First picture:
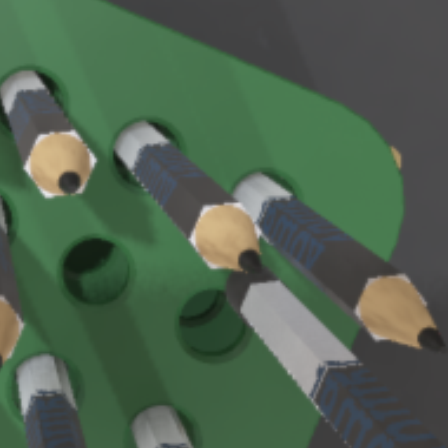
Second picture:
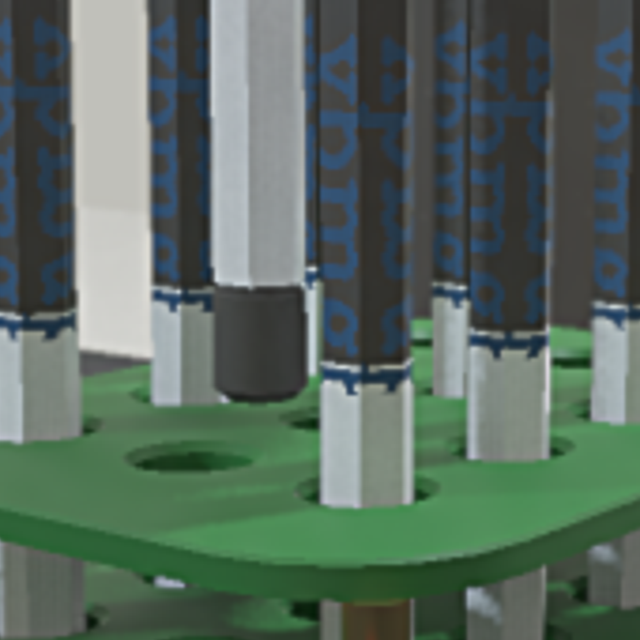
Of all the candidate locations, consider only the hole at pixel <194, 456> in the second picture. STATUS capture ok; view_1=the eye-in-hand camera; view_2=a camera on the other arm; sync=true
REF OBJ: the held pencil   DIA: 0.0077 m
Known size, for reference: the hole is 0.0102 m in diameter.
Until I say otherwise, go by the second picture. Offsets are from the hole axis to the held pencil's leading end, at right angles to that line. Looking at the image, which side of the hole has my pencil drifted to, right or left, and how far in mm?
Right, 5.6 mm
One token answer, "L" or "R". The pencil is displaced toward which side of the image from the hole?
R
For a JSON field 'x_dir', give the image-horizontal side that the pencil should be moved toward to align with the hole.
left
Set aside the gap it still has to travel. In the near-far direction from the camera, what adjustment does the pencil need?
Move it farther from the camera.
